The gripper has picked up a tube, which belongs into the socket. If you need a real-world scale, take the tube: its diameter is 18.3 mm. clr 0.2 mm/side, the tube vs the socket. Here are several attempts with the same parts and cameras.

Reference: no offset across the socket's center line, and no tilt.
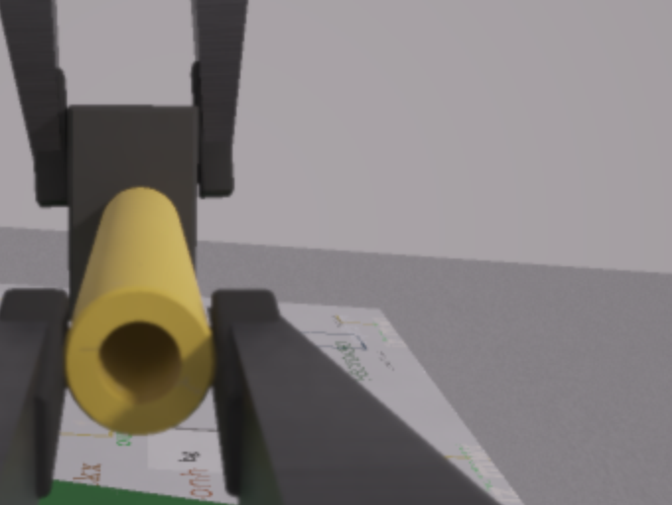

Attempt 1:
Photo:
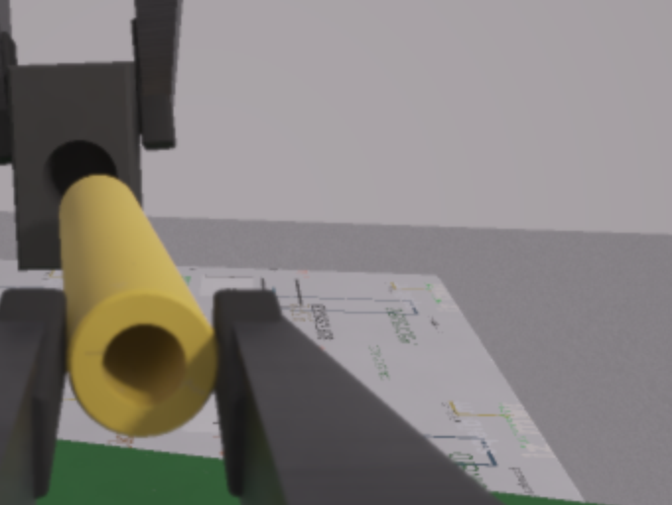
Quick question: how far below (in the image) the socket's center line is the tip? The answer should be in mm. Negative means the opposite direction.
7

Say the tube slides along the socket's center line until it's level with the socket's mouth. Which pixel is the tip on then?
(106, 207)

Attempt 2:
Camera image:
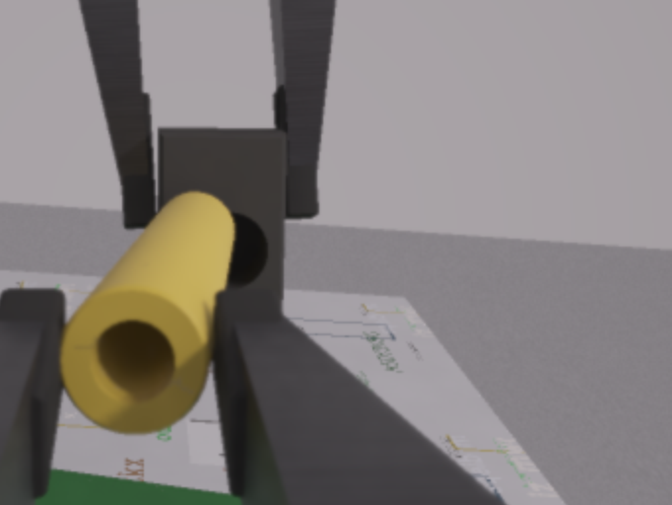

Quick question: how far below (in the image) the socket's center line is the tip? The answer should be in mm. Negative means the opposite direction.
-5

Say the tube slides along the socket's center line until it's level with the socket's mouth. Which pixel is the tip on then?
(194, 229)

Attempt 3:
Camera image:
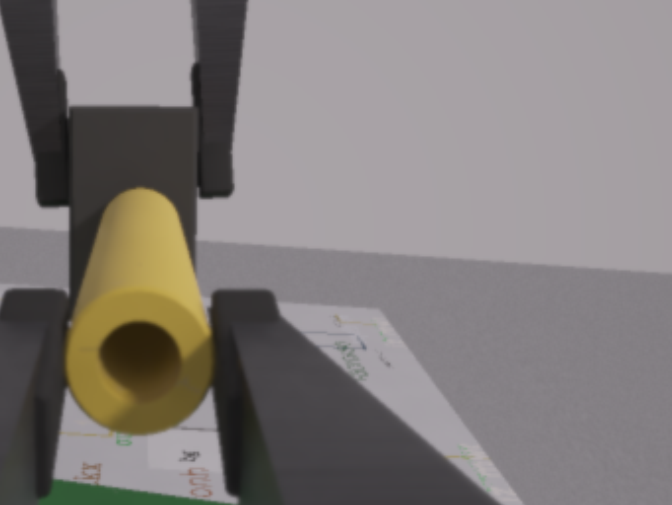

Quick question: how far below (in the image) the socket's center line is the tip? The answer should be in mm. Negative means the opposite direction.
0

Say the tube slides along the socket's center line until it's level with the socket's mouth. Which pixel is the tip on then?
(140, 226)
